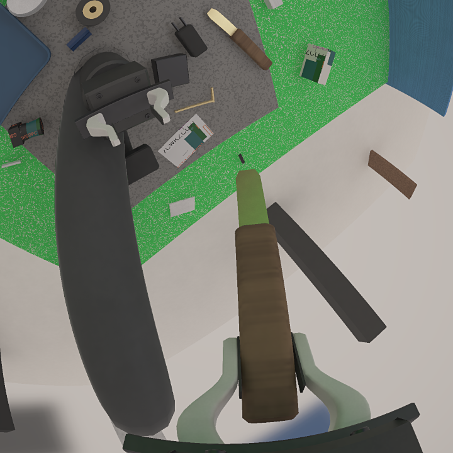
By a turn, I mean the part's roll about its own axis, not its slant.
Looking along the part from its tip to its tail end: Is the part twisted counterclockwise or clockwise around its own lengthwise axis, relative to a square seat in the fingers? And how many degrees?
Clockwise, 6°

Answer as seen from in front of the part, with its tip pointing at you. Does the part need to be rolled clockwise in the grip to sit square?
No

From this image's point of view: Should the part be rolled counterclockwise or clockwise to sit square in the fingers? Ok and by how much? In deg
Clockwise, 6°
